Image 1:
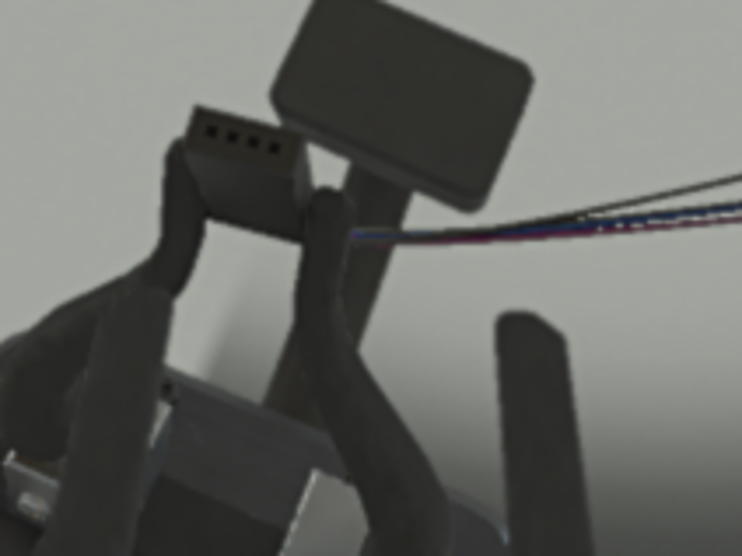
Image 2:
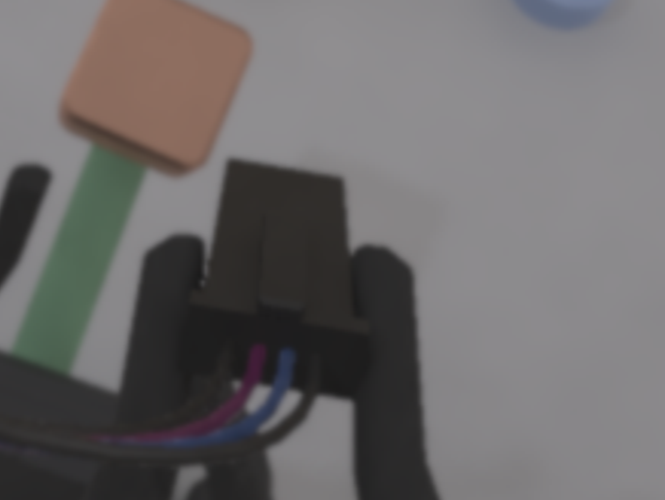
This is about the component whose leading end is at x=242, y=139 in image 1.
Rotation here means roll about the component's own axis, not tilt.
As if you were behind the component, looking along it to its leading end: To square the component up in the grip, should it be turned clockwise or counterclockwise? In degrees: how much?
Counterclockwise, 6.7°
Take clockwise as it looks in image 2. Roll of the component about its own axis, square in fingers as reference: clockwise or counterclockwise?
Clockwise
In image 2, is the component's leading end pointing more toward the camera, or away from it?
Away
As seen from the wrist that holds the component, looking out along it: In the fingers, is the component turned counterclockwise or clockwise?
Clockwise
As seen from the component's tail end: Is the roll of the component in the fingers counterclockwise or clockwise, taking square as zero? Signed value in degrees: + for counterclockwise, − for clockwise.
-6.7
